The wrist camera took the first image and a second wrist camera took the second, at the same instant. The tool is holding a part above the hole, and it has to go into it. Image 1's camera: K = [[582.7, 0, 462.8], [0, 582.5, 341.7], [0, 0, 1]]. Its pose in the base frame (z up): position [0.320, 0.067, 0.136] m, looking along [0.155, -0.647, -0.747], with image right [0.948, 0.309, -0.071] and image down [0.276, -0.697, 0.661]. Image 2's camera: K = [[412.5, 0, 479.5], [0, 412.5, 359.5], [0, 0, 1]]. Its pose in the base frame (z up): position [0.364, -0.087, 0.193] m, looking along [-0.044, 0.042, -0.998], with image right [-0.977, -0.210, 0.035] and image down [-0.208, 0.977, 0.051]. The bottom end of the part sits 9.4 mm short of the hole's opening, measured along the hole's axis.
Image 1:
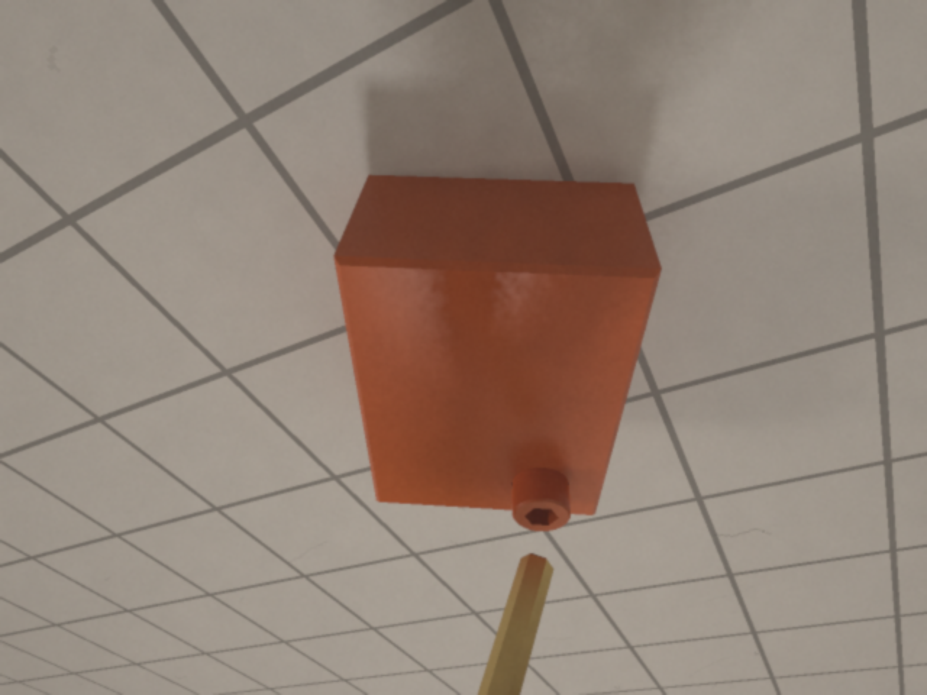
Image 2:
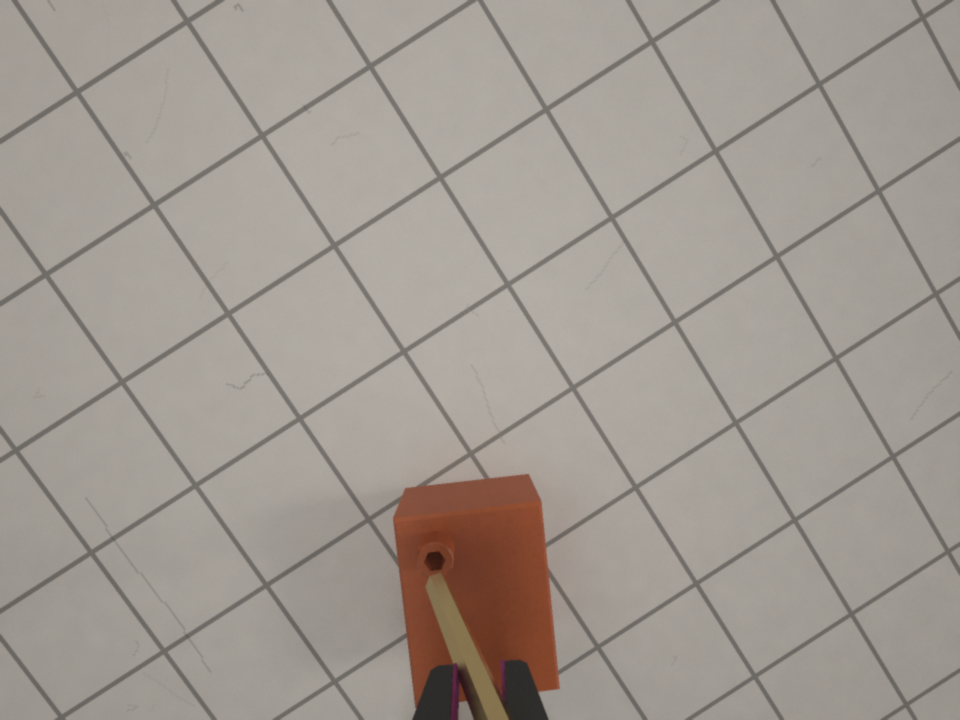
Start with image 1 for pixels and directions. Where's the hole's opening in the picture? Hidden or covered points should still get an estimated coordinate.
[541, 517]

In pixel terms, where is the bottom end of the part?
[537, 561]

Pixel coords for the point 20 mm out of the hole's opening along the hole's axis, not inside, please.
[545, 626]

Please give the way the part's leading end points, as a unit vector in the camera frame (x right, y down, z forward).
[0.35, -0.64, 0.68]

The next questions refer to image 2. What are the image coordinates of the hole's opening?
[434, 561]

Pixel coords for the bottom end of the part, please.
[436, 583]

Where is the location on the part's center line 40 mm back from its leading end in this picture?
[484, 697]

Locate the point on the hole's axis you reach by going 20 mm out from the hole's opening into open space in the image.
[428, 605]

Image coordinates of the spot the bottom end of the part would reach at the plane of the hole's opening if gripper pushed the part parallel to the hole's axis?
[438, 563]

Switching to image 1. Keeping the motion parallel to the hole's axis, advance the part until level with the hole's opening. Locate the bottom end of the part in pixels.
[536, 513]

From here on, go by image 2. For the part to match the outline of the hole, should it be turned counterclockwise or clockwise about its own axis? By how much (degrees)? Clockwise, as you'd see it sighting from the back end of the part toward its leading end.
0°

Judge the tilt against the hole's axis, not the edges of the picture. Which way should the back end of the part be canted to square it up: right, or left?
It should be canted left.

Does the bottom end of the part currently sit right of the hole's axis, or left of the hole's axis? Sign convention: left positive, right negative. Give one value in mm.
-1

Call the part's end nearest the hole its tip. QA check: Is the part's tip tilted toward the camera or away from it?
The tip is tilted 6° away from the camera.

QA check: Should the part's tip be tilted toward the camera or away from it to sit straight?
The tip should be tilted 6° toward the camera.

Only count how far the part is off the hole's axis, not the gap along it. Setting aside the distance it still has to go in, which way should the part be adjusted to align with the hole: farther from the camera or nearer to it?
Nearer

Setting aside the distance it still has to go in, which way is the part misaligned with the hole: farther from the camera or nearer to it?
Farther

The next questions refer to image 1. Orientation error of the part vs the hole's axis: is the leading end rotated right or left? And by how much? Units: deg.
Right, 17°

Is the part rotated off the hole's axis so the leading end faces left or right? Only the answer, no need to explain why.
Right
